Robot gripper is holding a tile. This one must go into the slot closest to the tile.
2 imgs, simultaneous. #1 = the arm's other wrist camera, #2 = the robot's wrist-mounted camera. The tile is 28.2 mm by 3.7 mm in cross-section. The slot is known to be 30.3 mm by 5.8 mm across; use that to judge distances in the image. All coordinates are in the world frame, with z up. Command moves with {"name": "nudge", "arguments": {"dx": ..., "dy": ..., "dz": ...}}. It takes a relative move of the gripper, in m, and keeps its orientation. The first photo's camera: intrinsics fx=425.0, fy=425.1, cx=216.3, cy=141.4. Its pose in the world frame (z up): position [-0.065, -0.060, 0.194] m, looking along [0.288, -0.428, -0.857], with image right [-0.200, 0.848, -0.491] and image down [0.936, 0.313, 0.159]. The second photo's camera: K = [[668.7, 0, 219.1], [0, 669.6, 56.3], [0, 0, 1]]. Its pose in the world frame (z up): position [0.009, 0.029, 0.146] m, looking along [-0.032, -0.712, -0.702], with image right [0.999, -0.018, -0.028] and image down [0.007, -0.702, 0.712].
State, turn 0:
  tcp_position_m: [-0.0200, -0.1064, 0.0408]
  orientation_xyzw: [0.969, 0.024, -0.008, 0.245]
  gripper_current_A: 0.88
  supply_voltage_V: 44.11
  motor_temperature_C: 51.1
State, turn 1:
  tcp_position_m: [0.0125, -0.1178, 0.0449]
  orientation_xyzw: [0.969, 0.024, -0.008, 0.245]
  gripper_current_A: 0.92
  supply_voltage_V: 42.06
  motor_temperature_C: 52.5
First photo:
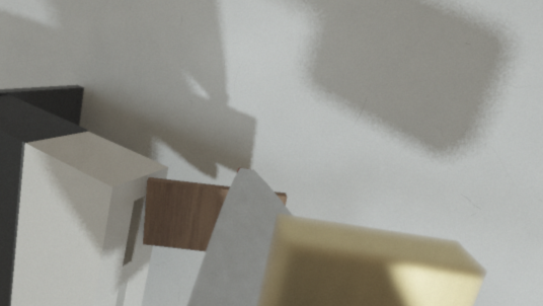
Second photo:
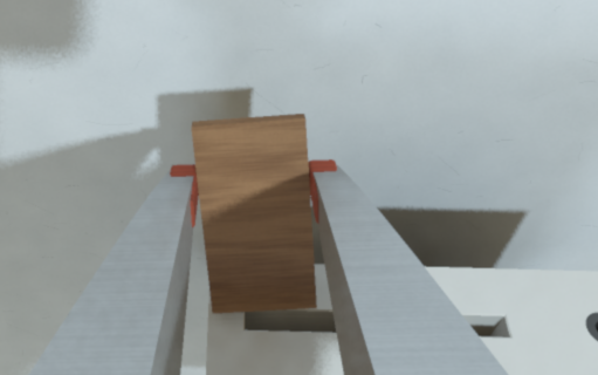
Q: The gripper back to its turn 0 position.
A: {"name": "nudge", "arguments": {"dx": -0.0325, "dy": 0.0114, "dz": -0.0041}}
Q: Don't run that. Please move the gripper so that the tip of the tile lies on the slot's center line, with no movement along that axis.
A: {"name": "nudge", "arguments": {"dx": 0.0099, "dy": -0.0002, "dz": 0.0025}}
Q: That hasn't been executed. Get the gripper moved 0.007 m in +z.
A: {"name": "nudge", "arguments": {"dx": 0.0000, "dy": 0.0000, "dz": 0.0070}}
